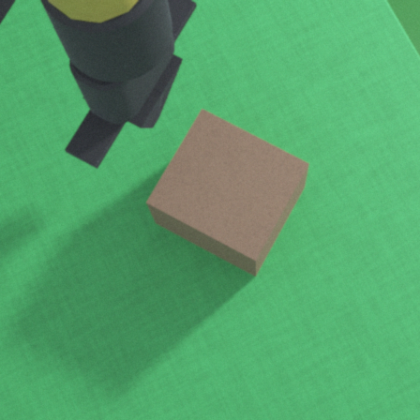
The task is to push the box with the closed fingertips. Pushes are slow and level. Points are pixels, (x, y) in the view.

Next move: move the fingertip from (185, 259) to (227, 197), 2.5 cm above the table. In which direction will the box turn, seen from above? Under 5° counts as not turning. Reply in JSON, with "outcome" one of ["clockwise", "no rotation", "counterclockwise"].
{"outcome": "no rotation"}
